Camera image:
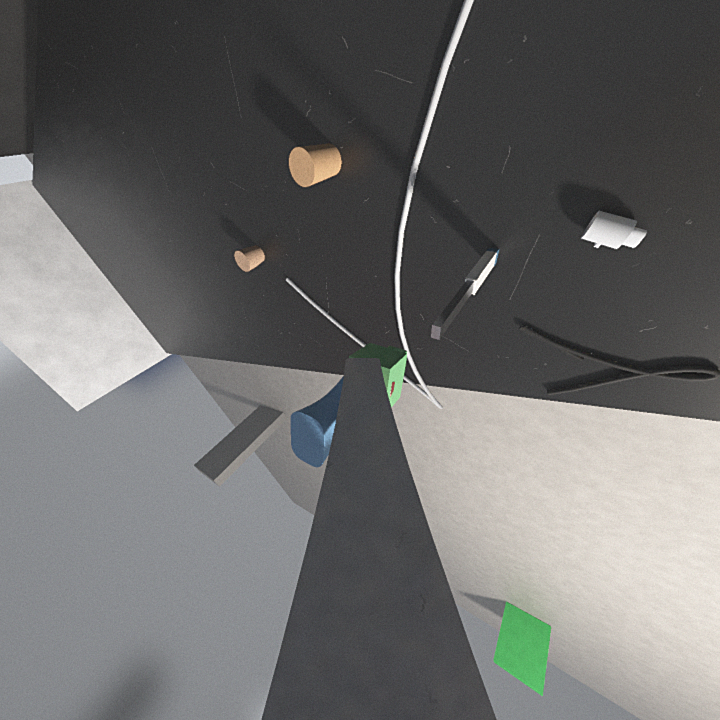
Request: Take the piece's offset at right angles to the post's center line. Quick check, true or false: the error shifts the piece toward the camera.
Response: False

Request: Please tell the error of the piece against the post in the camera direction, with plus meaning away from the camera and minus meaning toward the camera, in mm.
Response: +8 mm

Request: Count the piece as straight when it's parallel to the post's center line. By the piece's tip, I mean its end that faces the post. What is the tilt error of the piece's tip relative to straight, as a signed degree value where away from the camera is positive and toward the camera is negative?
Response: +18°

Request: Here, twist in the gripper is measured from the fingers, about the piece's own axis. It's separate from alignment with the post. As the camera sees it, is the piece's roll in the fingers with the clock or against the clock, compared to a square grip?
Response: against the clock

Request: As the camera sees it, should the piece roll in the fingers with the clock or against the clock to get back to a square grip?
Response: with the clock

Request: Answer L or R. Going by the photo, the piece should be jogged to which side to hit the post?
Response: R

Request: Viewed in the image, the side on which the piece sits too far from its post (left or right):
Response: Left

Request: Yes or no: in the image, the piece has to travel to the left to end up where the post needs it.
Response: No
